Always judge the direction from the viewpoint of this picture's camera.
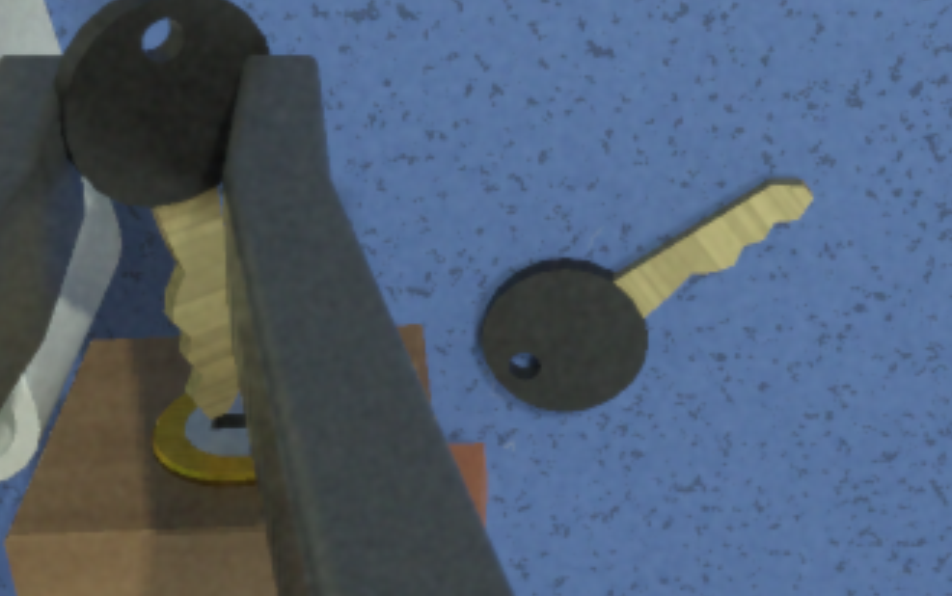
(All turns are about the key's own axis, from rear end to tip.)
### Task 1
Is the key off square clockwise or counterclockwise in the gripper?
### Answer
Counterclockwise

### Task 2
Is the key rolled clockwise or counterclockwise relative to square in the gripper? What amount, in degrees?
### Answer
31° counterclockwise
